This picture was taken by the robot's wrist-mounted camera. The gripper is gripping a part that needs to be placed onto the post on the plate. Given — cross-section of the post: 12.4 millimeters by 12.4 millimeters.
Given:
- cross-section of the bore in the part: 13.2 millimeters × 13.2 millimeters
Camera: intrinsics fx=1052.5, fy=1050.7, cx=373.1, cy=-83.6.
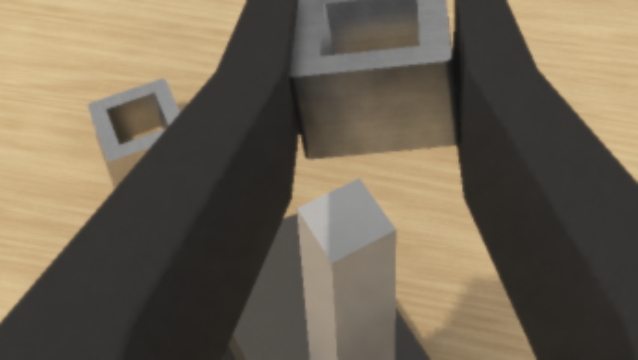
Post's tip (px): (346, 218)
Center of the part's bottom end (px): (383, 105)
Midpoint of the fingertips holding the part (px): (376, 49)
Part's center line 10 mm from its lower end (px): (373, 47)
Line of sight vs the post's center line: 35.1°
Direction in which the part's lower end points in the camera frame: [0.13, 0.88, 0.45]
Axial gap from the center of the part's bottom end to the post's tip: 37 mm
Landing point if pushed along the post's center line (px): (383, 253)
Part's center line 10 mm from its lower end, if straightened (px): (383, 57)

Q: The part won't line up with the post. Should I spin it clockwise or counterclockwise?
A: Spin it 30.6° counterclockwise.

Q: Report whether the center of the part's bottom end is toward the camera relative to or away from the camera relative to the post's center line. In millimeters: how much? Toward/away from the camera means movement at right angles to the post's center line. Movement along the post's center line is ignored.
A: Toward, 7 mm

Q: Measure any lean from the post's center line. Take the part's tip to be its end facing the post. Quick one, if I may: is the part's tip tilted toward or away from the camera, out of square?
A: Toward

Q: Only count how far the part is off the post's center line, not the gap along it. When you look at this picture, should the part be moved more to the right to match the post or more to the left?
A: left

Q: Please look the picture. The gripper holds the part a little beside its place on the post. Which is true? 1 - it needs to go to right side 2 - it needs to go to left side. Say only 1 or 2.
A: 2

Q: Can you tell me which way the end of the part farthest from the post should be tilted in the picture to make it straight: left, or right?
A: Right

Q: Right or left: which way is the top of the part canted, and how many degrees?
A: Left, 7.0 degrees
